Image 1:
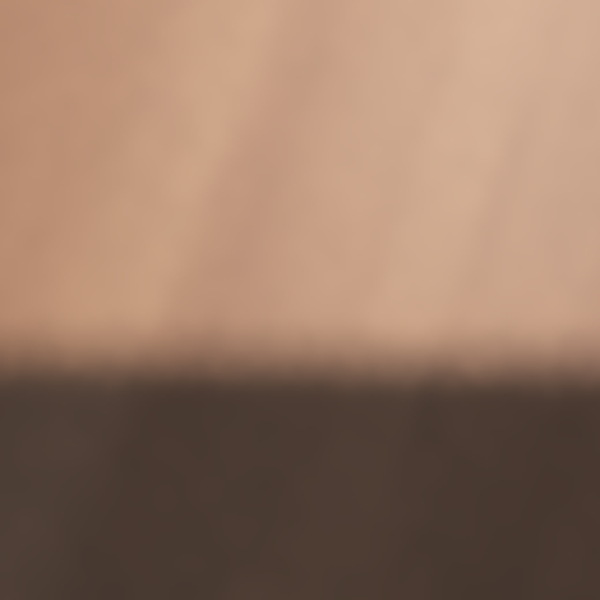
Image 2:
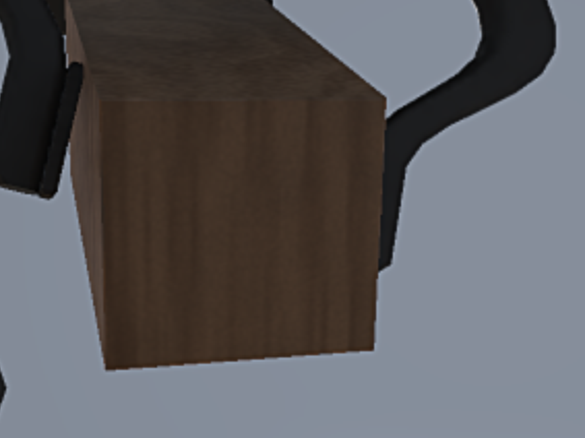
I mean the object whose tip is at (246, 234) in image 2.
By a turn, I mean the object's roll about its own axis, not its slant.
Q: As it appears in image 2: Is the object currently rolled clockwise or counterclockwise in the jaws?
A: Counterclockwise
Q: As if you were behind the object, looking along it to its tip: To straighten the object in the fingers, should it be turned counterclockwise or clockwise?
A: Counterclockwise
